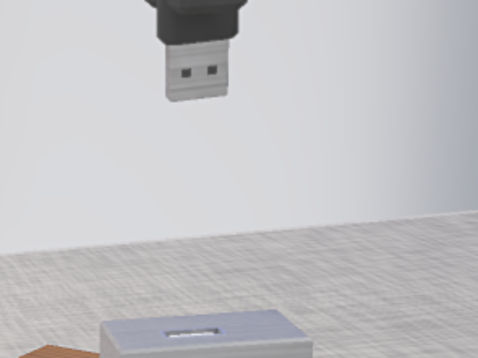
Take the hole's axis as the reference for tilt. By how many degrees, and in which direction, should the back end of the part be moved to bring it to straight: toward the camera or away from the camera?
9°, away from the camera
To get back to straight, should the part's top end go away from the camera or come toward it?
Away
